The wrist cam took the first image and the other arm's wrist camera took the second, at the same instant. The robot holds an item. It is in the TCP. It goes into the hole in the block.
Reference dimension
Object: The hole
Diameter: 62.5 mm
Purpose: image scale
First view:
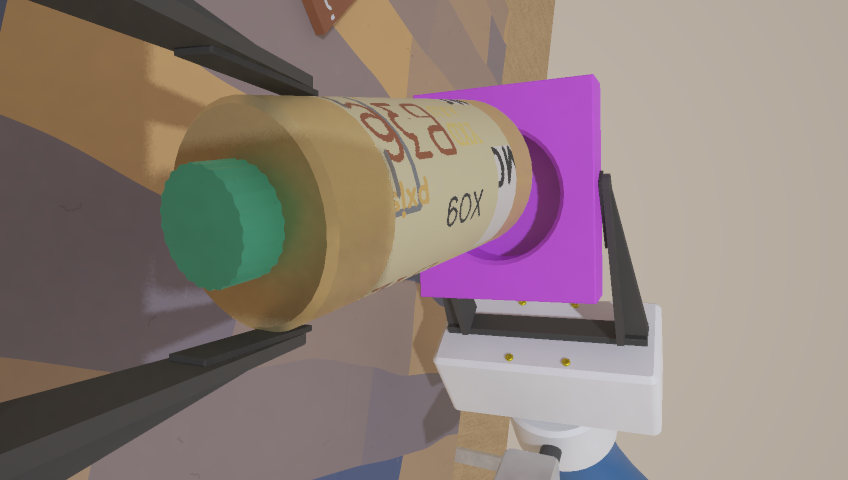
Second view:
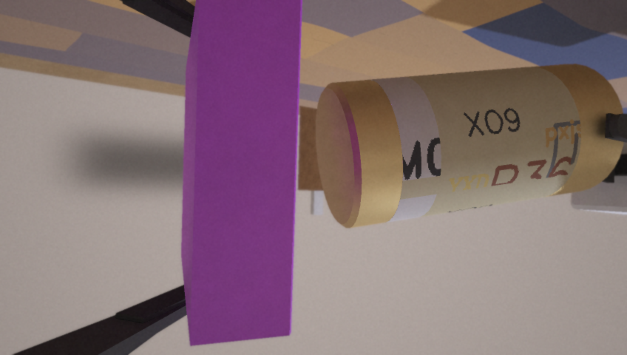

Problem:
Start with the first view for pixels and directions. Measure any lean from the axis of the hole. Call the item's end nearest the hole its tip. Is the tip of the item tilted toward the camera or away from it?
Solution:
toward
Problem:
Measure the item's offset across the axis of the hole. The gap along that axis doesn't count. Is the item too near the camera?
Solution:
No
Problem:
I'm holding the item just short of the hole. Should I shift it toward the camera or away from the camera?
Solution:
I should shift it toward the camera.
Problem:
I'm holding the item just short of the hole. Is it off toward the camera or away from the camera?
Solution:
It's off away from the camera.
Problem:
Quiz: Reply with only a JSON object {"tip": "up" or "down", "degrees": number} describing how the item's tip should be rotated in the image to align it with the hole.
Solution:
{"tip": "down", "degrees": 7}
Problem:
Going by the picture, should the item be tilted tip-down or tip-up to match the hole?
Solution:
tip-down
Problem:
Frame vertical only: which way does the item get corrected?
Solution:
Toward the bottom
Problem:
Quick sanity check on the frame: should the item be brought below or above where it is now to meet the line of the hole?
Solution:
Below
